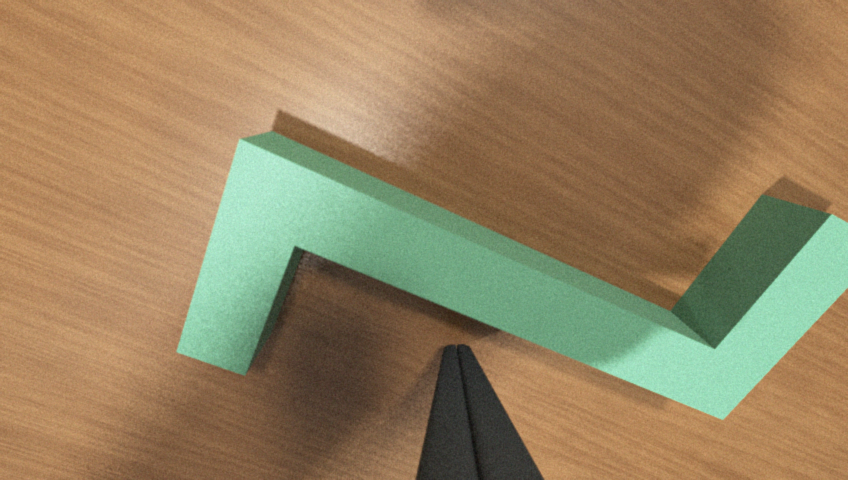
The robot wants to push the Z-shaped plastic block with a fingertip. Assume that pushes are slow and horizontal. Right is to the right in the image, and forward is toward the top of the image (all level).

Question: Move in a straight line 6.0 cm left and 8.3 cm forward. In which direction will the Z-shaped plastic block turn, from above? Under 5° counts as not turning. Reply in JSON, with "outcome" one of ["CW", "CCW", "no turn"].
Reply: {"outcome": "CW"}

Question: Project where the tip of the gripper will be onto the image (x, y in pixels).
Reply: [223, 69]

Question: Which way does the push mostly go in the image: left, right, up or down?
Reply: up

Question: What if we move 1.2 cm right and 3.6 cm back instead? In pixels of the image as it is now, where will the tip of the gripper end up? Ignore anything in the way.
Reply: [487, 434]

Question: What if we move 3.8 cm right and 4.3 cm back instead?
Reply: [557, 448]
